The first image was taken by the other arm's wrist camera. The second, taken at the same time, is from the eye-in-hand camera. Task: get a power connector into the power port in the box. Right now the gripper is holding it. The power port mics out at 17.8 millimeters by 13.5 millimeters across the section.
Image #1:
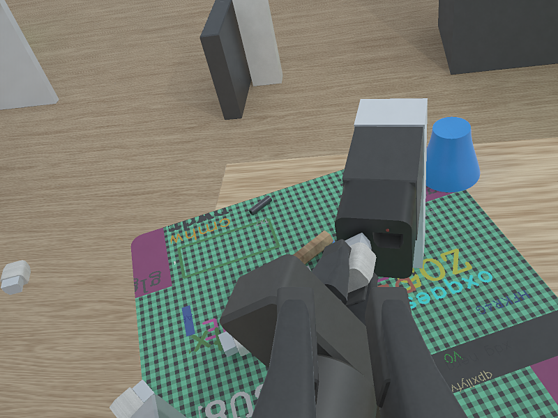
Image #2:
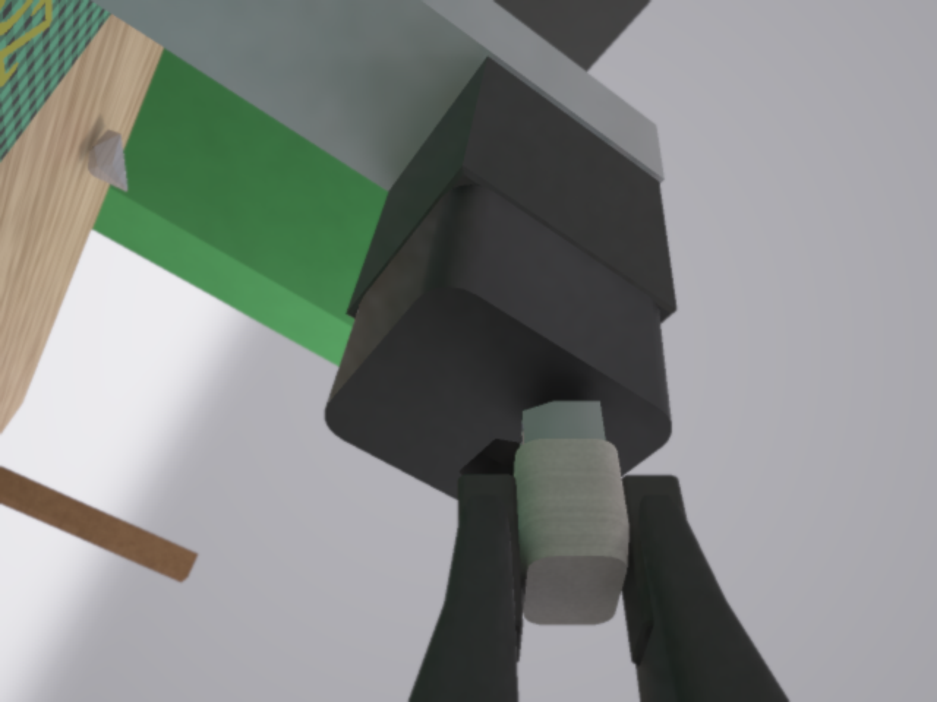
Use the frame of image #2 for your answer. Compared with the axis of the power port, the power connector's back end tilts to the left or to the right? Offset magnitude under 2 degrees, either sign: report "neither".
Right
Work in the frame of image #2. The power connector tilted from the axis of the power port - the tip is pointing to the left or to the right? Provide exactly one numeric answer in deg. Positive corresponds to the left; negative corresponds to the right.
6
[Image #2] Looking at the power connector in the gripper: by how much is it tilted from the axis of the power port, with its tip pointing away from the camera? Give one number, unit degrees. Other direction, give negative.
-5
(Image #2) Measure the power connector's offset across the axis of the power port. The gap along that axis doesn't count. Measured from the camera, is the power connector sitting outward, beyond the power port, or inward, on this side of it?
Inward
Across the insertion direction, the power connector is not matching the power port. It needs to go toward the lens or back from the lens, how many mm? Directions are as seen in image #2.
Back from the lens, 15.7 mm.
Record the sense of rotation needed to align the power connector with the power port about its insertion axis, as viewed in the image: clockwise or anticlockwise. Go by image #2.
clockwise
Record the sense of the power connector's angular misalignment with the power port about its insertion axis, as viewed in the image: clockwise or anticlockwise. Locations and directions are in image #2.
anticlockwise
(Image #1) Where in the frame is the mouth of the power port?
(388, 240)
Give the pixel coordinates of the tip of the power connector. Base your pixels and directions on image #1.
(357, 244)
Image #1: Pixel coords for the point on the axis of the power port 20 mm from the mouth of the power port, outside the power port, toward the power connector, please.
(384, 266)
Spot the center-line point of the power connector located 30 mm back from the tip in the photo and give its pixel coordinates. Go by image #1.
(349, 279)
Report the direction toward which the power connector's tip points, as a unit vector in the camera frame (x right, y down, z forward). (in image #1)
[0.26, -0.61, 0.75]
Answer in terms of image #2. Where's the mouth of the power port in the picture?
(504, 470)
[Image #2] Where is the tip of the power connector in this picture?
(557, 432)
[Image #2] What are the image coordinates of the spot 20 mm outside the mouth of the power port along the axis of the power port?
(496, 556)
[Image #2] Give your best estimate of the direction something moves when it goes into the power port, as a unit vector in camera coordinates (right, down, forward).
[0.10, -0.65, 0.75]
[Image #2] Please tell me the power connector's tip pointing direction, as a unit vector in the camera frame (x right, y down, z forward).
[0.00, -0.71, 0.70]
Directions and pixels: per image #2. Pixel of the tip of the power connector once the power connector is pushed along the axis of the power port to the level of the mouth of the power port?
(558, 417)
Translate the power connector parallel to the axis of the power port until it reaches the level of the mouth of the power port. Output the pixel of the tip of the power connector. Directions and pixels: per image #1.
(358, 240)
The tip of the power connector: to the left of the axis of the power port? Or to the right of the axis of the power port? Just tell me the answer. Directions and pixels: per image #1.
Left
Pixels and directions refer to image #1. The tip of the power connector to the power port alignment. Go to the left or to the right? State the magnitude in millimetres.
Right, 17.8 mm
